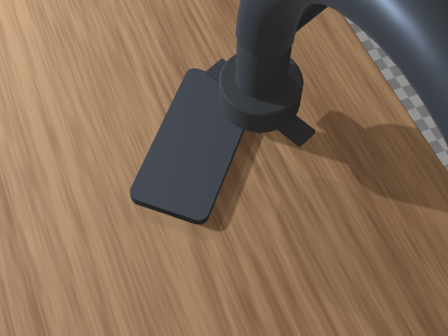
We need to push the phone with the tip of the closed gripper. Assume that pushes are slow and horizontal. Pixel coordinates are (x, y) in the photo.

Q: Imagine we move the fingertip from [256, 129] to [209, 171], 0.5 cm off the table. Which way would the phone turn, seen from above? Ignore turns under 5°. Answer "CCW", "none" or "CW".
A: CW
